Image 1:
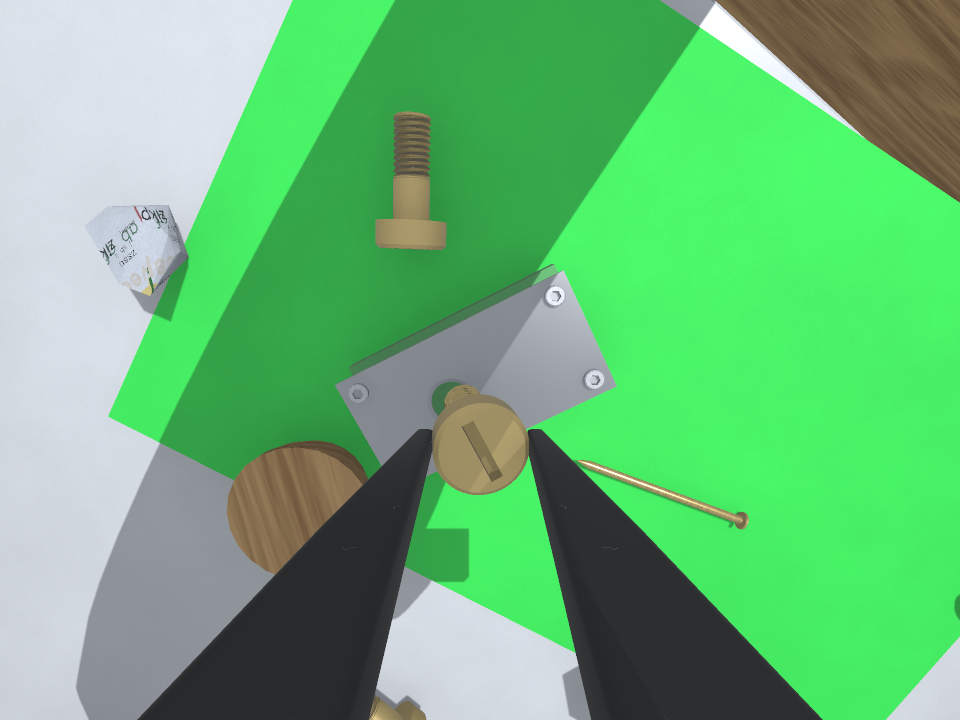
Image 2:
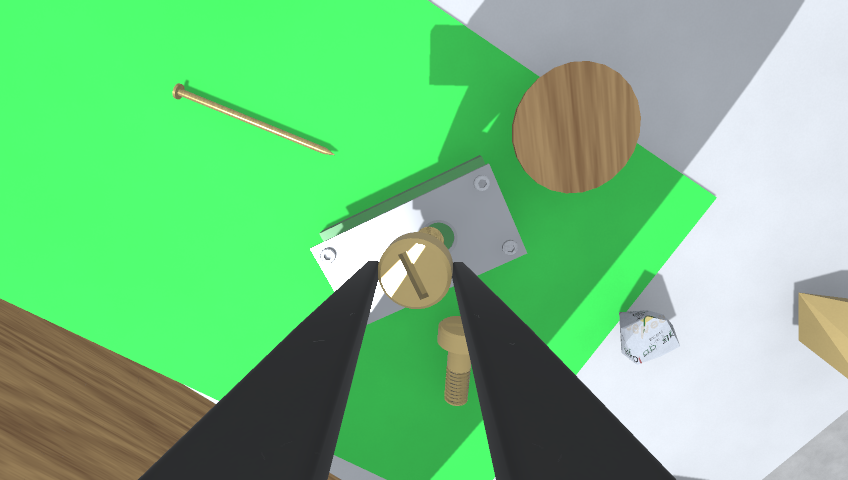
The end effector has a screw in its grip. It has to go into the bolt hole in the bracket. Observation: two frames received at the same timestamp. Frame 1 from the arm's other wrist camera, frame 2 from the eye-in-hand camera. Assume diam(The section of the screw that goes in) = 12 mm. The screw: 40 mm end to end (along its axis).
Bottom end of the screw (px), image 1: (463, 402)
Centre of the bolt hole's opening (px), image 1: (451, 402)
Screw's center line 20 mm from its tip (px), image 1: (471, 423)
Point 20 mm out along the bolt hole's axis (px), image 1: (447, 423)
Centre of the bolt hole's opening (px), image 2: (438, 238)
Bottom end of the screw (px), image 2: (429, 240)
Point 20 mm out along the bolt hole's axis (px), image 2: (441, 253)
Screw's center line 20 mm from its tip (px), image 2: (422, 255)
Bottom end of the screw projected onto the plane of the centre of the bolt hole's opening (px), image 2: (429, 239)
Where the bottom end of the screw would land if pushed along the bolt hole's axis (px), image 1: (463, 400)
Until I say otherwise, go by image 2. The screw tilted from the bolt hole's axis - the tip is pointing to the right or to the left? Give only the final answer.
Right
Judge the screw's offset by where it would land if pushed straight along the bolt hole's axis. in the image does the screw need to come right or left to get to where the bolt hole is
right
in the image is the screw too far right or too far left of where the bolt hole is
too far left
